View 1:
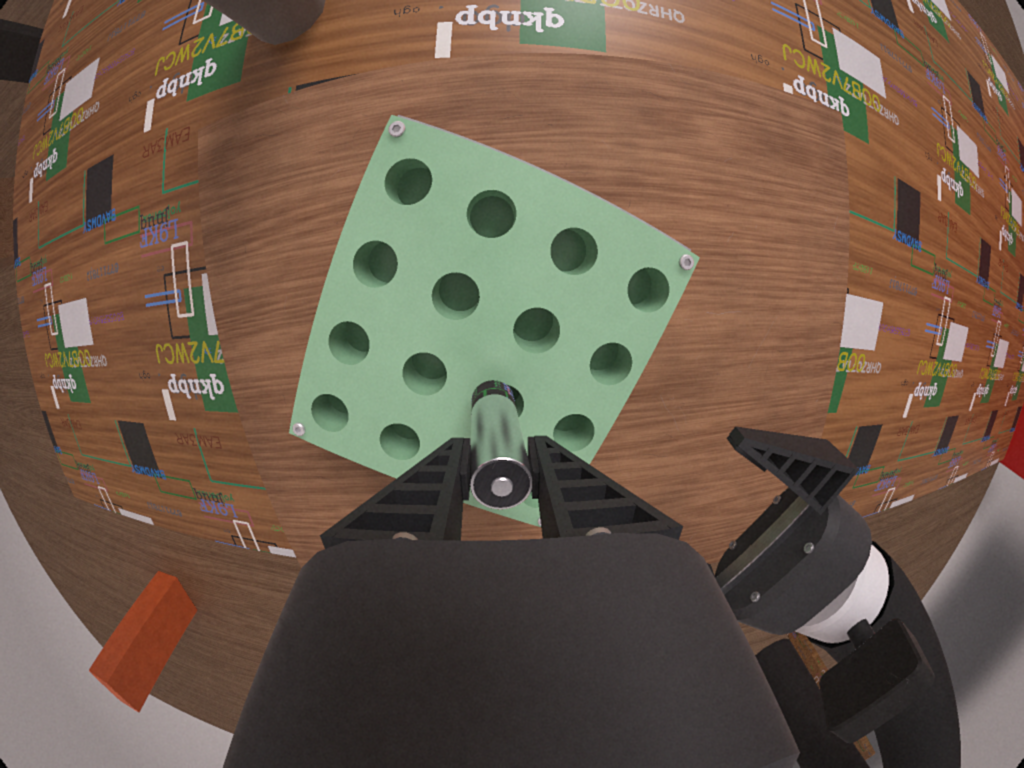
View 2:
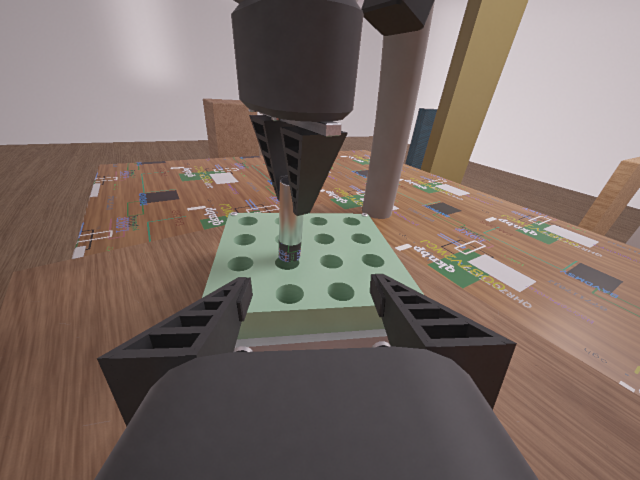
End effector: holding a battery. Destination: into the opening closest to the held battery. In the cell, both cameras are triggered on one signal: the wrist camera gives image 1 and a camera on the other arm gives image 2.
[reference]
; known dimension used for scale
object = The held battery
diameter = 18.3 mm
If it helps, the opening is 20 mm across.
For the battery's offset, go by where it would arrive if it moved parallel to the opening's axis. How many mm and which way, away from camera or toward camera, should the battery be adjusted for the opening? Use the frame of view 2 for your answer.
5 mm toward the camera.
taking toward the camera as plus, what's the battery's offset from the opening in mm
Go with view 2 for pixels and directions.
-5 mm
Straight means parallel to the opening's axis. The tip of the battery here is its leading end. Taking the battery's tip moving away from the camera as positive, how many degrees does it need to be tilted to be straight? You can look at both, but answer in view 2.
-2°
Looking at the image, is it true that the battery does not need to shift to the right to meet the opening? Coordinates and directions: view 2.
Yes
